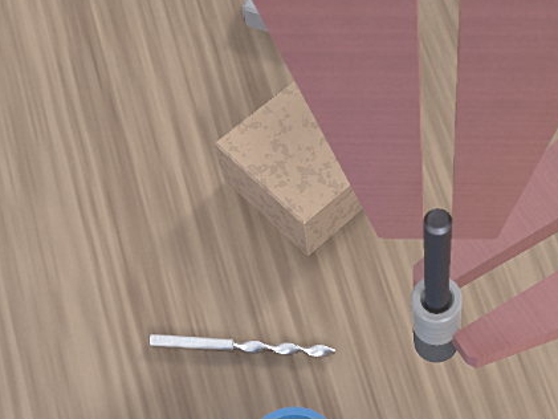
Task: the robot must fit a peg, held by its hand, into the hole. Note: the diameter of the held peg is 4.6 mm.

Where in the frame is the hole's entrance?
[436, 298]
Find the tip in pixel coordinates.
[436, 298]
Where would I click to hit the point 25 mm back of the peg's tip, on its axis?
[437, 231]
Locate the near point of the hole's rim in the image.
[436, 313]
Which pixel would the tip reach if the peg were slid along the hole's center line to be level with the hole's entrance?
[436, 304]
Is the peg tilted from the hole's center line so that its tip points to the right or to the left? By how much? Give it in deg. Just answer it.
0°
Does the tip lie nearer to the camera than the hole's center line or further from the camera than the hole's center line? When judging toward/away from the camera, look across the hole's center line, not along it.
Nearer
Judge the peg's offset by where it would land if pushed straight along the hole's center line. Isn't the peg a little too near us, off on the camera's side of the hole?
Yes
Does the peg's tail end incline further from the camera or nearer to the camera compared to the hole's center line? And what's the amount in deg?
0°
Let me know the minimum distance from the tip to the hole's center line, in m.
0.0014 m
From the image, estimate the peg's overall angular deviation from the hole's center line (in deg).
0°
